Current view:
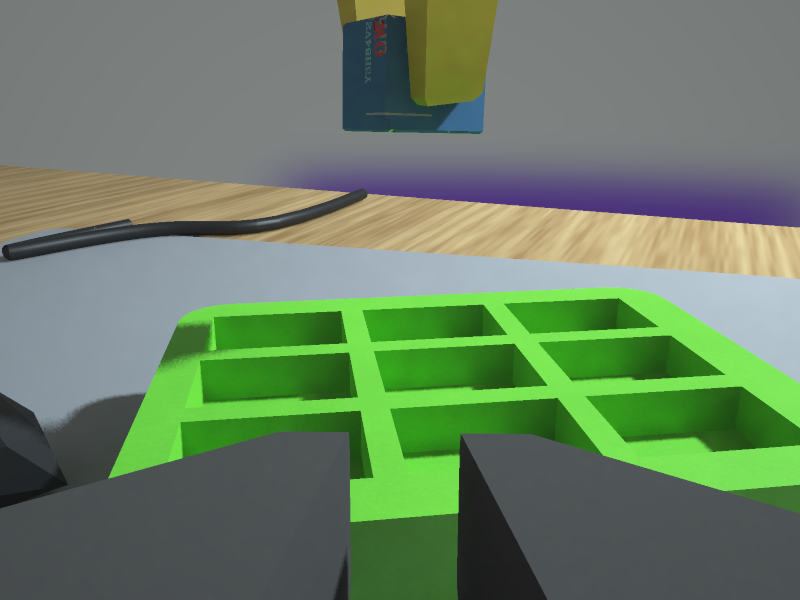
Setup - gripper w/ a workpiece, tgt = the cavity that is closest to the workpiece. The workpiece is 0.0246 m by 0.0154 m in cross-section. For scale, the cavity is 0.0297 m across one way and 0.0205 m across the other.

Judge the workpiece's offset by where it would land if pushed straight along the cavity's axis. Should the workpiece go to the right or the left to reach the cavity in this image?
The right

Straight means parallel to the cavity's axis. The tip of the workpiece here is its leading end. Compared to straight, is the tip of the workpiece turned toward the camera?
Yes

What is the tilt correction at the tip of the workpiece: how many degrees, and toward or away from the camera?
5° away from the camera

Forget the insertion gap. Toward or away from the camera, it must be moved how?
Away from the camera
